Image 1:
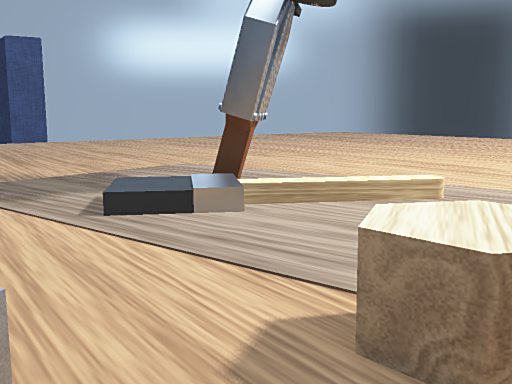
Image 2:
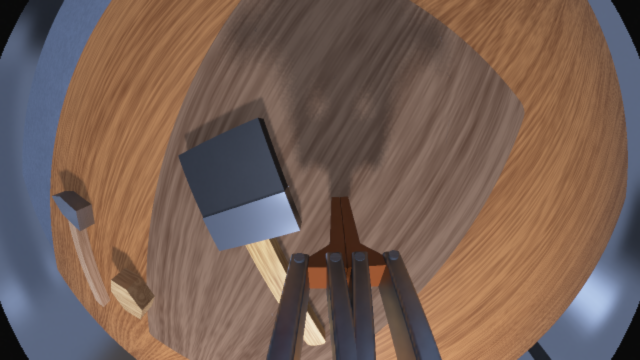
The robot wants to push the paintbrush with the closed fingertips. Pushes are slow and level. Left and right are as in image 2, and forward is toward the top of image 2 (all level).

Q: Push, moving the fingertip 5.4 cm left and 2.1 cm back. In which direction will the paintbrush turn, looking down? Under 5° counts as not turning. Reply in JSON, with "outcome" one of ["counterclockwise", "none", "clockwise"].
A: {"outcome": "none"}

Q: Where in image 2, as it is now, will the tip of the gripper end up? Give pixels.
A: [258, 235]
